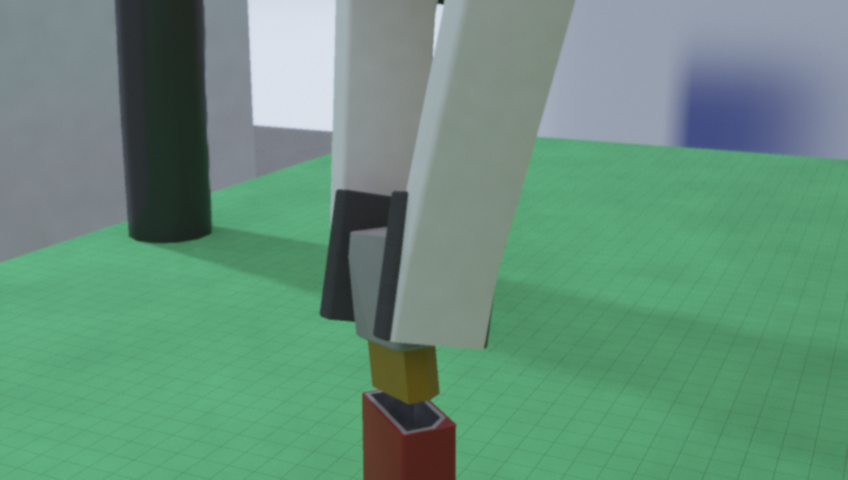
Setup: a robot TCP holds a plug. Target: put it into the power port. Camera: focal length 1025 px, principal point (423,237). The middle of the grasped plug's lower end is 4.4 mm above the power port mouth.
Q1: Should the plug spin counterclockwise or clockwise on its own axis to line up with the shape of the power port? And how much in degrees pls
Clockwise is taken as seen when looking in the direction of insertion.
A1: 1 deg clockwise

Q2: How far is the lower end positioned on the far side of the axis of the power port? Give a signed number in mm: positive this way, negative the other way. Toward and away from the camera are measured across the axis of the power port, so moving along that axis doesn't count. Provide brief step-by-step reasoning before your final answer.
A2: Lower end at (408,392), power port at (407,408)
Gap along the axis ≈ 4.4 mm
Pushed straight in, it lands at (408,409)
Its miss has a component of 0.5 px to the near side
Scale that way ≈ 1.77 px/mm
Offset = 0.5 / 1.77 = 0.3 mm
Answer: -0.3

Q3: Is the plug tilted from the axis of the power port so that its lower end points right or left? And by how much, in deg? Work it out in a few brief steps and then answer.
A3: Lower end at (408,392)
10 mm back along its center line: (404,350)
If it were straight, that would be at (407,352)
The difference has a component of 3.8 px left
At about 4.24 px/mm, that's 3.8 / 4.24 = 0.9 mm
Its back end leans asin(0.9 / 10) = 5° that way, so its lower end points right
Answer: 5 deg right

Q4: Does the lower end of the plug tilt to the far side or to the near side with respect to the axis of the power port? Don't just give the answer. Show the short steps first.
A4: Lower end at (408,392)
10 mm back along its center line: (404,350)
If it were straight, that would be at (407,352)
The difference has a component of 2.6 px to the far side
At about 1.57 px/mm, that's 2.6 / 1.57 = 1.7 mm
Its back end leans asin(1.7 / 10) = 10° that way, so its lower end points to the near side
Answer: near side

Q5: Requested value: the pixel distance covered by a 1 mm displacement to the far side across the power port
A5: 1.8

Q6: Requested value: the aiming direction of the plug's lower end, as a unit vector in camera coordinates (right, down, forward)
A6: [0.09, 0.99, 0.10]

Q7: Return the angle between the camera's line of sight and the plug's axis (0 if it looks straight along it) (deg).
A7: 76

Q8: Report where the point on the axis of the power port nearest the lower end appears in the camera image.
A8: (407,391)
